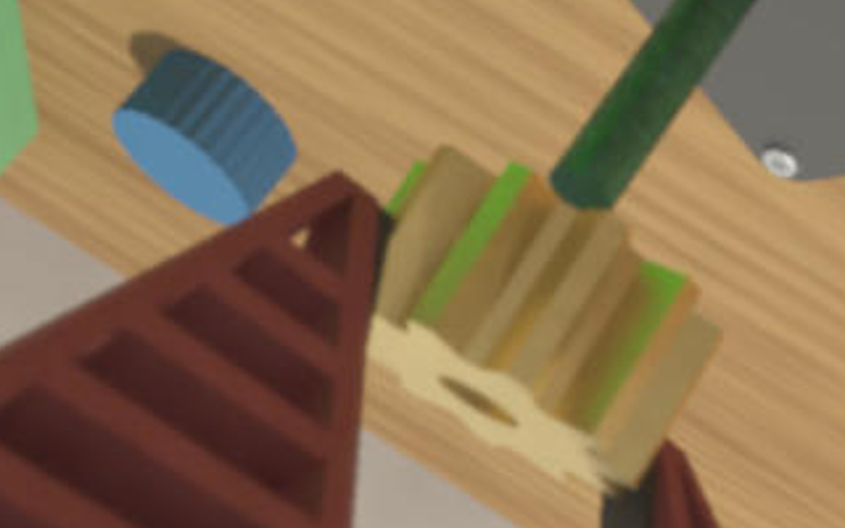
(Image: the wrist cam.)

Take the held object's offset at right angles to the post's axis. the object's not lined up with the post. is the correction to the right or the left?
to the left

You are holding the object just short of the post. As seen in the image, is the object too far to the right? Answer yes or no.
Yes

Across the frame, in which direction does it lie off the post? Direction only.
right

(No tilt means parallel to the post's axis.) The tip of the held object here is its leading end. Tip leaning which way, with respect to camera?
Toward the camera.

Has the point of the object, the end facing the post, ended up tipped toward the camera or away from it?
Toward the camera

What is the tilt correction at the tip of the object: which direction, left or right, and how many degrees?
Right, 2.8°

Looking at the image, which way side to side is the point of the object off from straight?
Left

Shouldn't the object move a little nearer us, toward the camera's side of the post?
Yes

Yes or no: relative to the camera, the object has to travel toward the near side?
Yes
